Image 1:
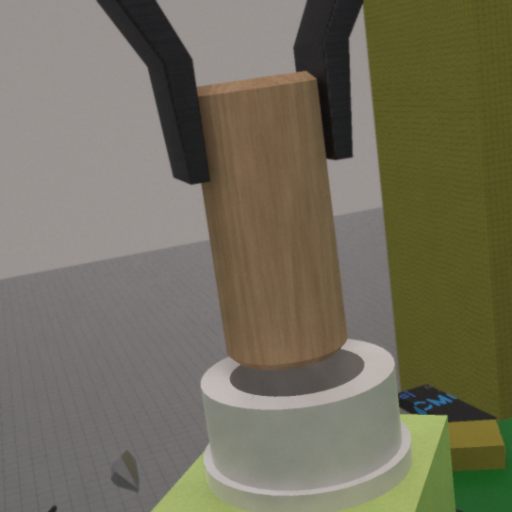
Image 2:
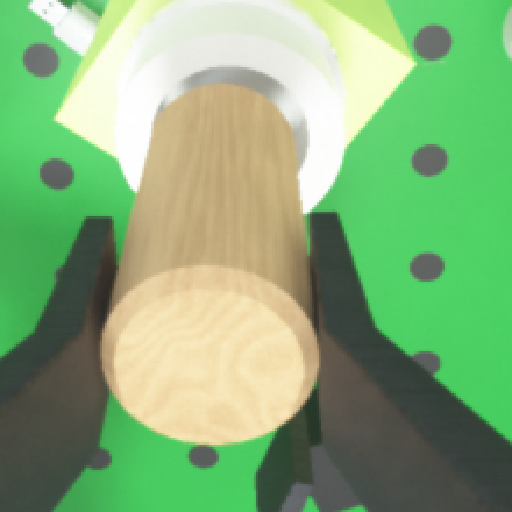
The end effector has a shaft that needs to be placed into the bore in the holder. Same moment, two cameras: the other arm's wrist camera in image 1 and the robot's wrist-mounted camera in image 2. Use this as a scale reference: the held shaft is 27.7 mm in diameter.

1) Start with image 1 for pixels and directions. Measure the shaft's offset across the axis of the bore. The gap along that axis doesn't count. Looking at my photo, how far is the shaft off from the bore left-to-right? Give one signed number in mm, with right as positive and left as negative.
-1.4 mm
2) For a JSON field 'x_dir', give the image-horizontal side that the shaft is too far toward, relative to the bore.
left
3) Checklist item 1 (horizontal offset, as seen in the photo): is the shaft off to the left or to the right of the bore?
Left
